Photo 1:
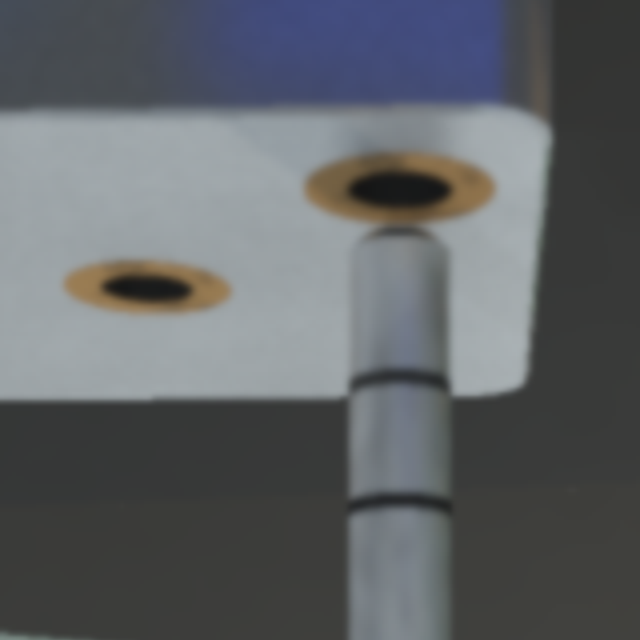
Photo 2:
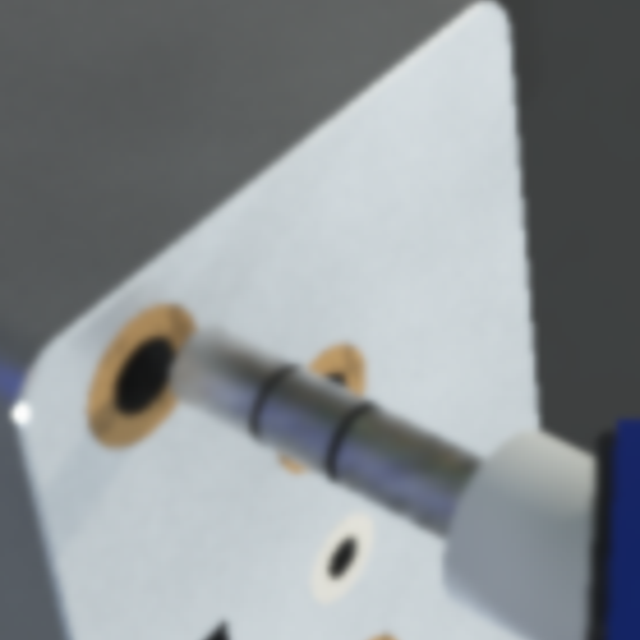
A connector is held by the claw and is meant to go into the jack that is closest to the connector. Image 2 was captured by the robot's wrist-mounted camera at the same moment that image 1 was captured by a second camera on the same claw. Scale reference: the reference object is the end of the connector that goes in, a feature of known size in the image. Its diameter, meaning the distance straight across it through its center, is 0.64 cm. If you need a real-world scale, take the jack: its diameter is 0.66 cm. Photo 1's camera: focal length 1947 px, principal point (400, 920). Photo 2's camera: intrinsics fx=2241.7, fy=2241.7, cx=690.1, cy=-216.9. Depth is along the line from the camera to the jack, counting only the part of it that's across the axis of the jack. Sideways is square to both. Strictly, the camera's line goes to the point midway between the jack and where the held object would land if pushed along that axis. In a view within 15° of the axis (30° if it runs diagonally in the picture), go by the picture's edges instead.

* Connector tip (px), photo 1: (399, 238)
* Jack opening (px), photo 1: (399, 189)
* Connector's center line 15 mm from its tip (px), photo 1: (399, 478)
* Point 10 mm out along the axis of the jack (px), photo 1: (399, 354)
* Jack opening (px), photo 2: (143, 375)
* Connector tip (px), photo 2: (191, 358)
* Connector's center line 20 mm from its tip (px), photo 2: (390, 461)
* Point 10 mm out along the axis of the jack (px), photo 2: (240, 426)
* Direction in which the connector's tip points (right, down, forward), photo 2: [-0.84, -0.25, 0.49]
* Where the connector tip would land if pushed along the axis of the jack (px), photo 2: (175, 350)
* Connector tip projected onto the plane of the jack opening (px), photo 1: (399, 210)
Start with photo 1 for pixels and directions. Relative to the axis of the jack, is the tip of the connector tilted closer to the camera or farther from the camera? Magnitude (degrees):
0.0°
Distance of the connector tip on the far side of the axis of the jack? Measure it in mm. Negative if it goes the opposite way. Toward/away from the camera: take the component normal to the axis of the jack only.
3.4
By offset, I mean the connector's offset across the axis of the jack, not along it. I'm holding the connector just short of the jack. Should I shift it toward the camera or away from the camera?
I should shift it toward the camera.
